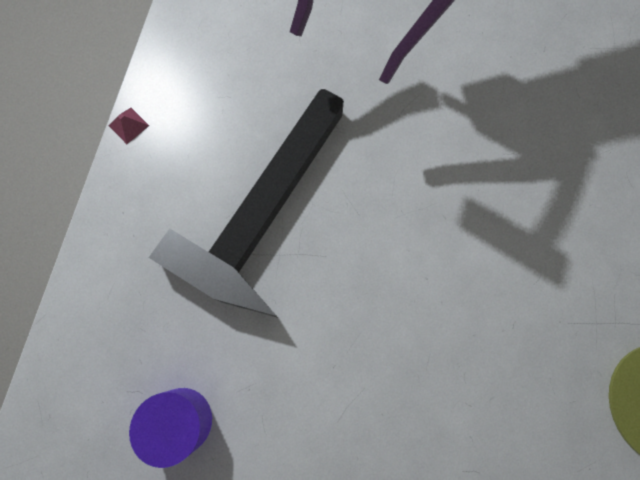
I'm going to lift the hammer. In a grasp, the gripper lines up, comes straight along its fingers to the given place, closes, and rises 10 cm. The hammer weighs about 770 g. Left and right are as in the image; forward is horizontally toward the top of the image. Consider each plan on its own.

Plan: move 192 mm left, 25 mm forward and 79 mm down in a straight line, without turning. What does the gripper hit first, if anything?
The table

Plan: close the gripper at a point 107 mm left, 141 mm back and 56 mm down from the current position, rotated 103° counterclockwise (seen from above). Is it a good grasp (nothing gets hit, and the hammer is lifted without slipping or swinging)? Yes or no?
No
